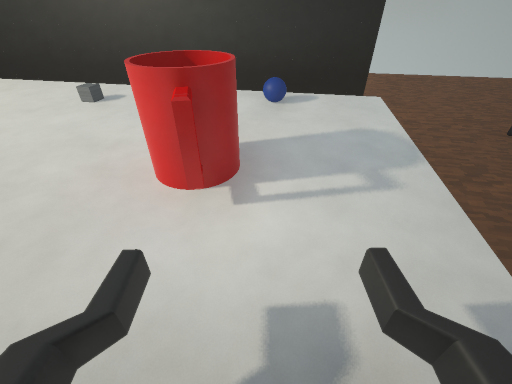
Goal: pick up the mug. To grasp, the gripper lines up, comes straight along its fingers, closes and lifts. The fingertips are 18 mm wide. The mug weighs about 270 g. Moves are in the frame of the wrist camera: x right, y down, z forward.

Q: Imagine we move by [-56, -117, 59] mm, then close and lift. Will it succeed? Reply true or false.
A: false

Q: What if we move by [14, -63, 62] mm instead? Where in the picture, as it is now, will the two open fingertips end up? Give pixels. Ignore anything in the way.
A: [206, 146] and [345, 145]

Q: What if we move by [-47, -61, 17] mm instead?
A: [68, 134] and [256, 133]

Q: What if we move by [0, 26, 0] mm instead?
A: [147, 321] and [362, 319]
